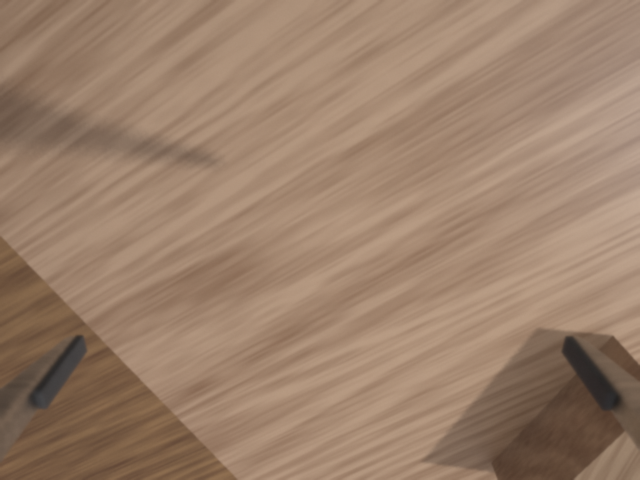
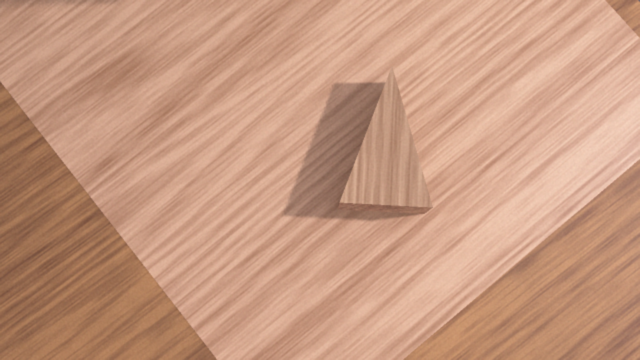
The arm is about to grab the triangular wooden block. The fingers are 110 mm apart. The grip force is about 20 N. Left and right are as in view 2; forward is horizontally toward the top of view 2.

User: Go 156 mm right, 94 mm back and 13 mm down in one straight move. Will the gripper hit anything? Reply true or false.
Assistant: false
